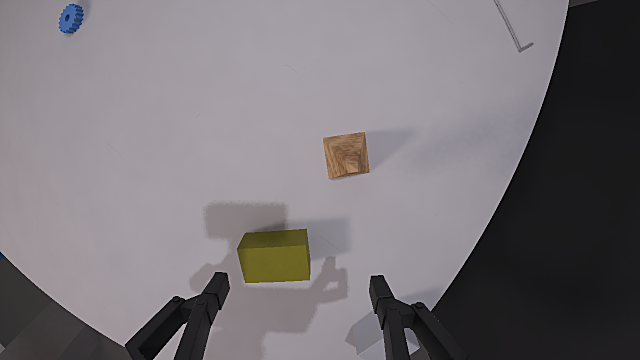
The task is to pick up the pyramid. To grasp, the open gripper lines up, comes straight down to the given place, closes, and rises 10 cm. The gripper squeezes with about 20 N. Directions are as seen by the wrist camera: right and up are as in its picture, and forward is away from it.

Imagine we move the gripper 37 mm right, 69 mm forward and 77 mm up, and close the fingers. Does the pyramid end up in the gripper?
Yes.

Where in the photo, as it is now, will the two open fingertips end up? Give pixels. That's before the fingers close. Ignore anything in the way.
[295, 165] and [399, 166]

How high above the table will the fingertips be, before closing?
31 mm
